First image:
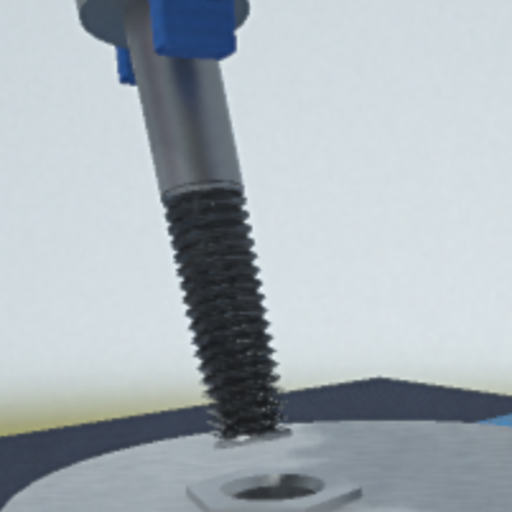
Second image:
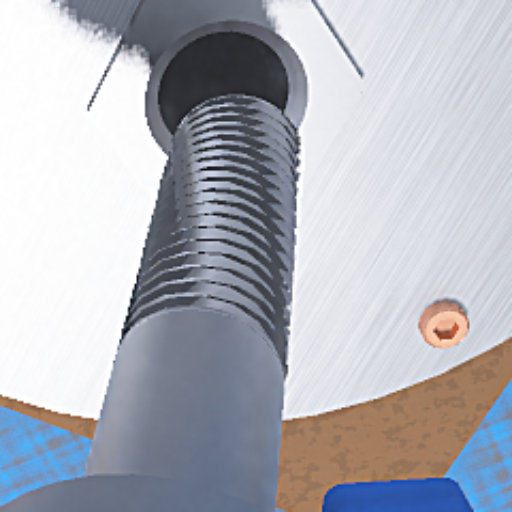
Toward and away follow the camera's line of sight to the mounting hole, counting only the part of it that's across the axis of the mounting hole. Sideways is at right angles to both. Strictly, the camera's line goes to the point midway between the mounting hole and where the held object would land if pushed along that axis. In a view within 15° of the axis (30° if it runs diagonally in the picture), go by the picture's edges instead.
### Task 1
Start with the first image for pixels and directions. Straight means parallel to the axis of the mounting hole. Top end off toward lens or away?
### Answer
away
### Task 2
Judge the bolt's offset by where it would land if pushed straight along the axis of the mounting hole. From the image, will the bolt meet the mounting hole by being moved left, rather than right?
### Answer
No
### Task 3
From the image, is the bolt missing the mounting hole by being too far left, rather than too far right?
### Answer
Yes
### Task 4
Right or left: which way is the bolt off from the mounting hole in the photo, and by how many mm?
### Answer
Left, 3 mm
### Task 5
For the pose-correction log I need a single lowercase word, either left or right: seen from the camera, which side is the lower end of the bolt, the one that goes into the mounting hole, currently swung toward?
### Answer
right
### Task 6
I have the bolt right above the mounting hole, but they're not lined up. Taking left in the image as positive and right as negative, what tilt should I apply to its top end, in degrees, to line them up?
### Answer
-7°
